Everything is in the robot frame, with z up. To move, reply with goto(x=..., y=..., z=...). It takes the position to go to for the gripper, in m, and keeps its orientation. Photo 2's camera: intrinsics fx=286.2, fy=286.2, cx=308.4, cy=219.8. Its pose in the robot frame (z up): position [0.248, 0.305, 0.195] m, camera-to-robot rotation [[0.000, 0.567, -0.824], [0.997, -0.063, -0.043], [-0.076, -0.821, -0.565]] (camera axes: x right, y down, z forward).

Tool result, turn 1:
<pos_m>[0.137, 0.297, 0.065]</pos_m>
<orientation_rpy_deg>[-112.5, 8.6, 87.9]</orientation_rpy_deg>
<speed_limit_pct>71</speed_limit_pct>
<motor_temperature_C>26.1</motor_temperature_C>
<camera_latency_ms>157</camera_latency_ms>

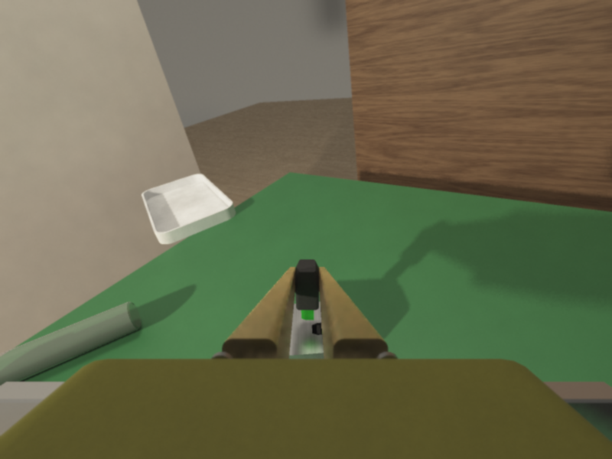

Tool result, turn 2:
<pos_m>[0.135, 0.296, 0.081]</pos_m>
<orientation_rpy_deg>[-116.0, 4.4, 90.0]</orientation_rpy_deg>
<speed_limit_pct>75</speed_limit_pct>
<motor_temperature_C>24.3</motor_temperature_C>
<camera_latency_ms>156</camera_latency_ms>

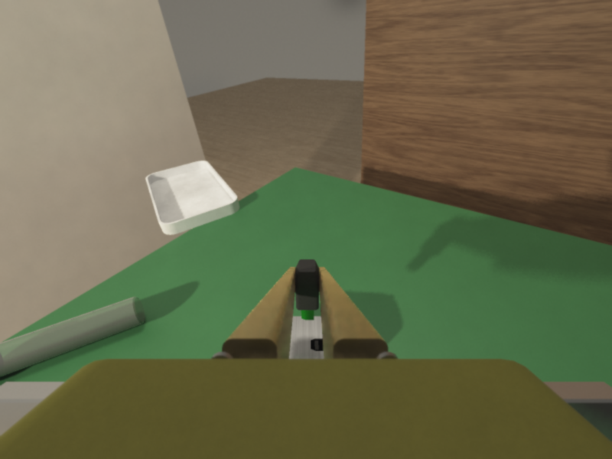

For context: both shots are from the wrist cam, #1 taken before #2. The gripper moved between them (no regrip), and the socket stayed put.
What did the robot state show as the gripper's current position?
[0.135, 0.296, 0.081]
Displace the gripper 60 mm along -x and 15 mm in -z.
goto(x=0.075, y=0.296, z=0.066)
